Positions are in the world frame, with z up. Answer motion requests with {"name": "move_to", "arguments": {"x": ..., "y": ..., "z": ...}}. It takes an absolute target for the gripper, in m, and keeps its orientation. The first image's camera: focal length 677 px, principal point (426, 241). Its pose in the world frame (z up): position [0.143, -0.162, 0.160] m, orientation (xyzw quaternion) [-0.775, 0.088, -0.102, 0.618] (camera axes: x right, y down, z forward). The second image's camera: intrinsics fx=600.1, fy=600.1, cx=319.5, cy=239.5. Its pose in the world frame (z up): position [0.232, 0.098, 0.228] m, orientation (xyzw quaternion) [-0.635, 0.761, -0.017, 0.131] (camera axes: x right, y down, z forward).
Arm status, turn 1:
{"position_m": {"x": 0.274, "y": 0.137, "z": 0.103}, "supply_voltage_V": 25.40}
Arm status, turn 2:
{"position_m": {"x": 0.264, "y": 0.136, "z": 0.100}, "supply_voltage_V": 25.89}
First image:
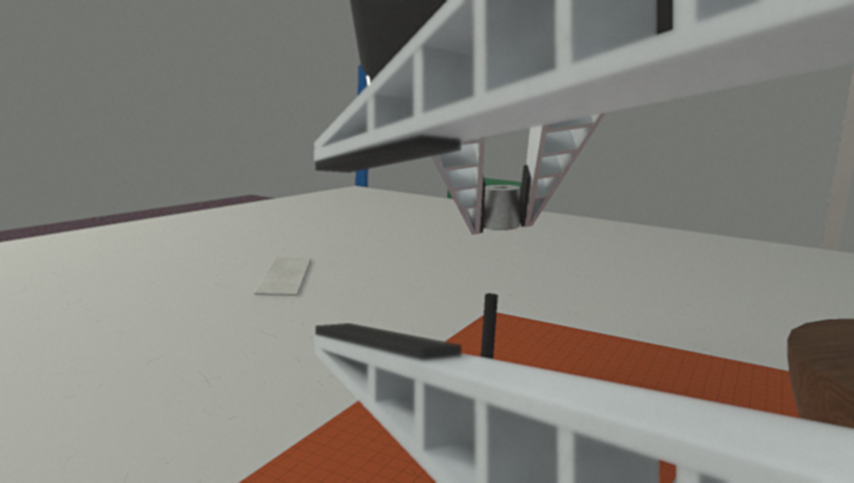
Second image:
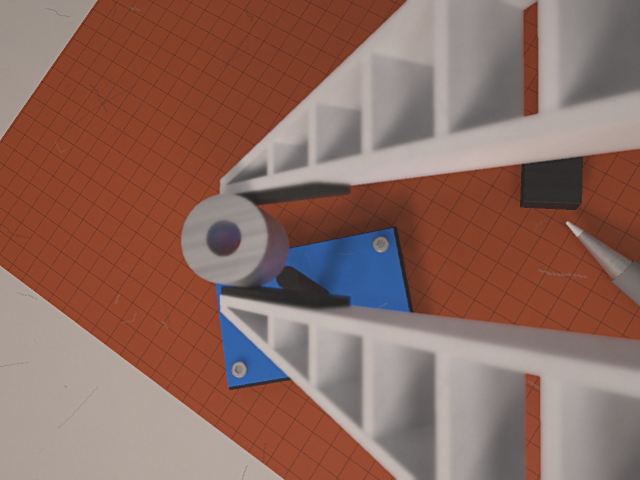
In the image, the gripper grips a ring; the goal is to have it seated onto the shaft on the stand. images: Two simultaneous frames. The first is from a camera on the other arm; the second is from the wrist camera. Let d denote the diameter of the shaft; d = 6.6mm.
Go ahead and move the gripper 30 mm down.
{"name": "move_to", "arguments": {"x": 0.264, "y": 0.136, "z": 0.070}}
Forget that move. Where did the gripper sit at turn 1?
{"x": 0.274, "y": 0.137, "z": 0.103}
